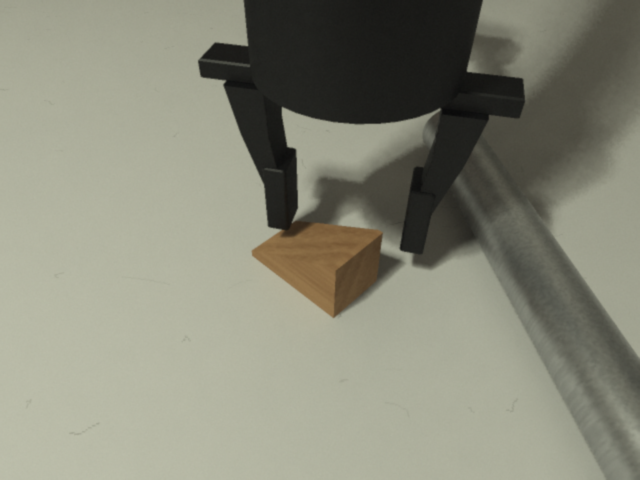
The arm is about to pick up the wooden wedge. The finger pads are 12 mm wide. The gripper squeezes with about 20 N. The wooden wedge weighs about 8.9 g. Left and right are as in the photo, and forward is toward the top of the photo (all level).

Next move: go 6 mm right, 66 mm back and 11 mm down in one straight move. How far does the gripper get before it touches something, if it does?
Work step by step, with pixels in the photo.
Path of the gripper's tip: (346, 228) to (374, 409)
Height above the table: 14 mm to 2 mm
After 10 mm, a finger hits the wooden wedge at (288, 252).
Answer: About 10 mm
